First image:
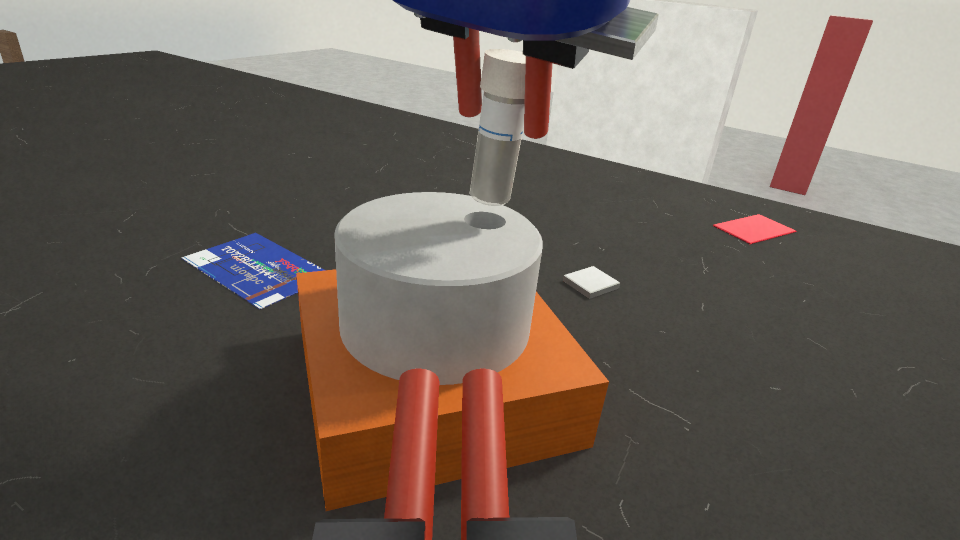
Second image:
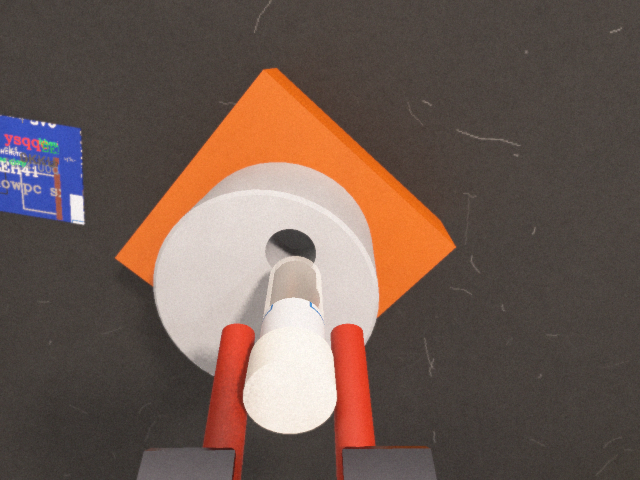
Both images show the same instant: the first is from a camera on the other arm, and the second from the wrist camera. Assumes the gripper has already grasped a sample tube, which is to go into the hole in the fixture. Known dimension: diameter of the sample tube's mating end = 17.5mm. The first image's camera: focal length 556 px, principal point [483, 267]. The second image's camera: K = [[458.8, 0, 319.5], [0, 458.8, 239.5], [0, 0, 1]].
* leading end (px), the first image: [489, 197]
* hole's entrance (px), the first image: [484, 220]
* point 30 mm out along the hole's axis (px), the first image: [490, 154]
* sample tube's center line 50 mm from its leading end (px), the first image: [509, 78]
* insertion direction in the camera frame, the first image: [-0.08, 0.87, 0.49]
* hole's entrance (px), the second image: [290, 252]
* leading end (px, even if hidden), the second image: [295, 278]
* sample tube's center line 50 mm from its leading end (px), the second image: [291, 374]
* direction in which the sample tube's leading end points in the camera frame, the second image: [-0.03, -0.39, 0.92]
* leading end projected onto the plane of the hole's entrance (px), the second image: [299, 262]
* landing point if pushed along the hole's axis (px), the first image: [487, 224]
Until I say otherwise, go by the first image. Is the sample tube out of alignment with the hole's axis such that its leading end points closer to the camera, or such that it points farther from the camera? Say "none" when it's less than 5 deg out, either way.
none
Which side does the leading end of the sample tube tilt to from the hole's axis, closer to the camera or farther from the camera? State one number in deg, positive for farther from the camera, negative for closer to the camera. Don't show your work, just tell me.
3
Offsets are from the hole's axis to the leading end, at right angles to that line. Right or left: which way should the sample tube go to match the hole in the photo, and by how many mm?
Left, 1.1 mm
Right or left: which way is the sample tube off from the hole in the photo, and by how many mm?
Right, 1.1 mm
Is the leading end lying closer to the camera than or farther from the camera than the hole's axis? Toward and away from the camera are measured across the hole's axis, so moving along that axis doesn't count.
closer
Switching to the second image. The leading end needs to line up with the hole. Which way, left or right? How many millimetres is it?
left, 3.9 mm
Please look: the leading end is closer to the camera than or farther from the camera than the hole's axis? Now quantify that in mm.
farther, 2.9 mm
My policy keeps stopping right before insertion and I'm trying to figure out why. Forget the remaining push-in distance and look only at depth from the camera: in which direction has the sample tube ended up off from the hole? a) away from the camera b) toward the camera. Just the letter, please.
a
